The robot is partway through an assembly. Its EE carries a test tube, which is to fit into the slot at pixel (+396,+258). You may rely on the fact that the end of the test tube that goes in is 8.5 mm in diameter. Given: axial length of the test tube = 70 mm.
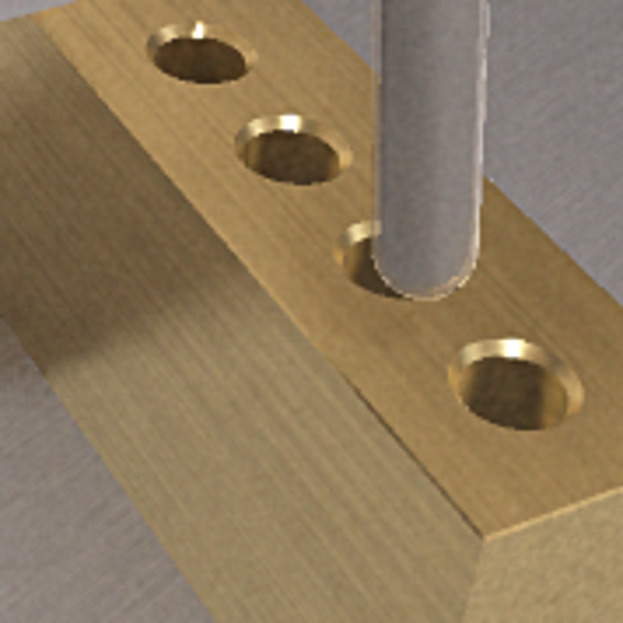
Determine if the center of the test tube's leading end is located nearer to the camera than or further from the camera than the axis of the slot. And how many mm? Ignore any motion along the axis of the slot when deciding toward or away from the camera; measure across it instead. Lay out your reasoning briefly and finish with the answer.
Tip at (424, 287), slot at (396, 258)
Gap along the axis ≈ 10.3 mm
Pushed straight in, it lands at (404, 381)
Its miss has a component of 118.5 px nearer to the camera
Scale that way ≈ 7.19 px/mm
Offset = 118.5 / 7.19 = 16.5 mm
So: 16.5 mm nearer

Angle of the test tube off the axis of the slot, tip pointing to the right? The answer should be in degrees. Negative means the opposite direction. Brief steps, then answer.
Tip at (424, 287)
20 mm back along its center line: (428, 80)
If it were straight, that would be at (467, 82)
The difference has a component of 38.9 px to the left
At about 13.4 px/mm, that's 38.9 / 13.4 = 2.9 mm
Its back end leans asin(2.9 / 20) = 8° that way, so its tip points to the right
So: 8

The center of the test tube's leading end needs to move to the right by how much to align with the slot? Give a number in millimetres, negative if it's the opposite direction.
-2.8

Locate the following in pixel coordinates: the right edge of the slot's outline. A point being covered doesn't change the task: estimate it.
(448, 269)

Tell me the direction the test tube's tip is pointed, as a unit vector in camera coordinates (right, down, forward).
[0.06, 0.80, 0.60]

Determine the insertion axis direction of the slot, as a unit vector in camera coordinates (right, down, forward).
[-0.09, 0.79, 0.61]
